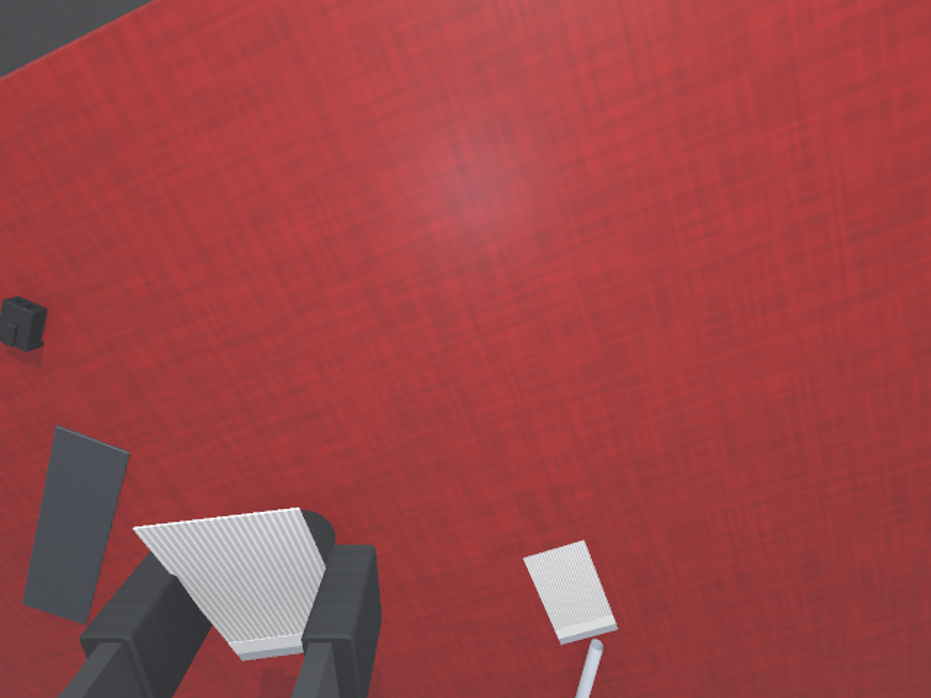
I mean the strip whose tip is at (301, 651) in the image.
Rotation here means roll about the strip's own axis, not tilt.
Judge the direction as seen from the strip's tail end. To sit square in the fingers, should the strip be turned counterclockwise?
no
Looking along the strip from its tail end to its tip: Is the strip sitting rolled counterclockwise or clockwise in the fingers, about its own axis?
counterclockwise
